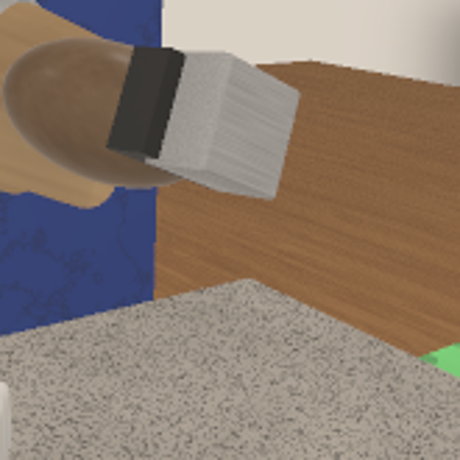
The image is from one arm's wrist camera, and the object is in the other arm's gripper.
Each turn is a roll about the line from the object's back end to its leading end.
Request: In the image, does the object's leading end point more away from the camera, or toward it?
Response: toward
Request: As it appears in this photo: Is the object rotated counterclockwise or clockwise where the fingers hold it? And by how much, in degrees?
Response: clockwise, 16°
